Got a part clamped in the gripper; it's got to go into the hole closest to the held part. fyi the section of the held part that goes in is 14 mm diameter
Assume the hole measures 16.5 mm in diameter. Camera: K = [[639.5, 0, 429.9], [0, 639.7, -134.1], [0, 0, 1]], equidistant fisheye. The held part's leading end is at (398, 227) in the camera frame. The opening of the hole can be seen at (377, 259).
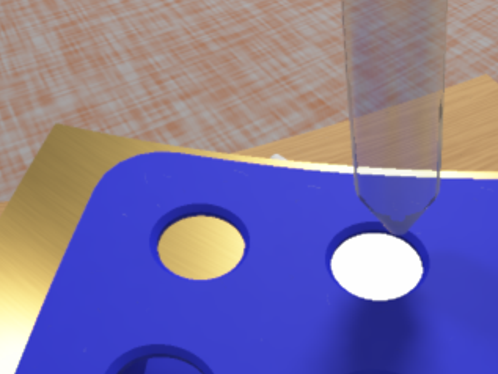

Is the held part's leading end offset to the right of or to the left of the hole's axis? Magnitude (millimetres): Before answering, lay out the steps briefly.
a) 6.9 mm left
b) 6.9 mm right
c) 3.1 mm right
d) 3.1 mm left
Lower end at (398, 227), hole at (377, 259)
Gap along the axis ≈ 7.2 mm
Pushed straight in, it lands at (395, 250)
Its miss has a component of 17.2 px right
Scale that way ≈ 5.52 px/mm
Offset = 17.2 / 5.52 = 3.1 mm
Answer: c
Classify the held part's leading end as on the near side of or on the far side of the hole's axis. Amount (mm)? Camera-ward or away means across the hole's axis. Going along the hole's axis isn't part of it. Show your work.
Lower end at (398, 227), hole at (377, 259)
Gap along the axis ≈ 7.2 mm
Pushed straight in, it lands at (395, 250)
Its miss has a component of 11.0 px to the far side
Scale that way ≈ 4.19 px/mm
Offset = 11.0 / 4.19 = 2.6 mm
Answer: far side, 2.6 mm
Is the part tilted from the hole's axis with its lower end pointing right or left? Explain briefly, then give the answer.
Lower end at (398, 227)
30 mm back along its center line: (395, 108)
If it were straight, that would be at (413, 104)
The difference has a component of 17.3 px left
At about 6.79 px/mm, that's 17.3 / 6.79 = 2.5 mm
Its top leans asin(2.5 / 30) = 5° that way, so its lower end points right
Answer: right
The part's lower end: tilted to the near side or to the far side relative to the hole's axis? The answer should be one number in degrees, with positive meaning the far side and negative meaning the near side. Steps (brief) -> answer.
Lower end at (398, 227)
30 mm back along its center line: (395, 108)
If it were straight, that would be at (413, 104)
The difference has a component of 5.2 px to the near side
At about 4.3 px/mm, that's 5.2 / 4.3 = 1.2 mm
Its top leans asin(1.2 / 30) = 2° that way, so its lower end points to the far side
Answer: 2
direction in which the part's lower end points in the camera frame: [-0.02, 0.93, 0.36]
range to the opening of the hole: 12.3 cm
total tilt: 5 degrees
